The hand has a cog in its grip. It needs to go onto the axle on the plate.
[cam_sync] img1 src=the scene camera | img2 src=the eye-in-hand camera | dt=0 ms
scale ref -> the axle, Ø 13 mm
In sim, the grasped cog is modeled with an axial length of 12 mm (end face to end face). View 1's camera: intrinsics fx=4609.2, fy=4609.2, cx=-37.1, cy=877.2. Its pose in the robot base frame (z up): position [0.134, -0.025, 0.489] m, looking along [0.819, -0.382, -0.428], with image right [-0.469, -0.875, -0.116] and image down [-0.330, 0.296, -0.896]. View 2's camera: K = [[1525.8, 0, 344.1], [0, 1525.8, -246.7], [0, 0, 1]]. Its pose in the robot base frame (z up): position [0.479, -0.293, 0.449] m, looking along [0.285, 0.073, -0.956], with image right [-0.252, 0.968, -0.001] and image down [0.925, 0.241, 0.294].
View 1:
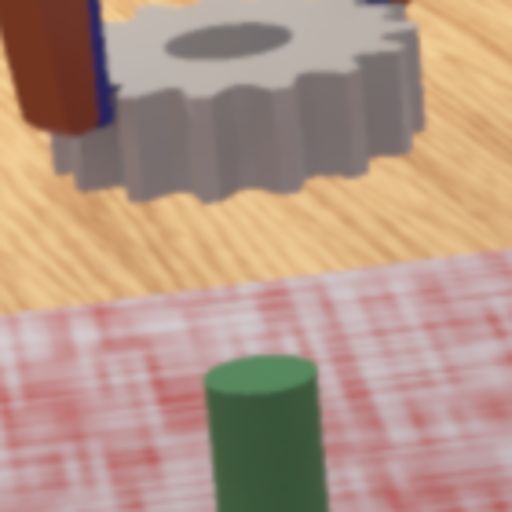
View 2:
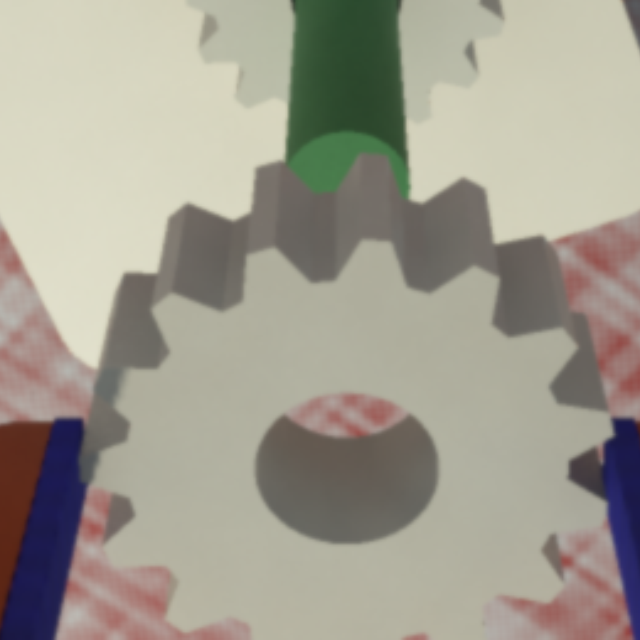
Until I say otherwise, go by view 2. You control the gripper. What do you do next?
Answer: It's lined up and straight, so guide it straight on.
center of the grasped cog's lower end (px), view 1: (238, 144)
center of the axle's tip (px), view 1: (260, 373)
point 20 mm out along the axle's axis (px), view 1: (244, 204)
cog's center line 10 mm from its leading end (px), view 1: (230, 56)
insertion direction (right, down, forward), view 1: [0.12, 0.90, 0.43]
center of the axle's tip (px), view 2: (346, 188)
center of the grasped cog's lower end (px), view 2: (346, 367)
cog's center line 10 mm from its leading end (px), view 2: (347, 453)
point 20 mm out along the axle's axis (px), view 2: (346, 315)
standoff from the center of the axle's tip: 27 mm
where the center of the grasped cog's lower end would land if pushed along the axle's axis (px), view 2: (346, 188)
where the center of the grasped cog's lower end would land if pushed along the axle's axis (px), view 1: (259, 373)
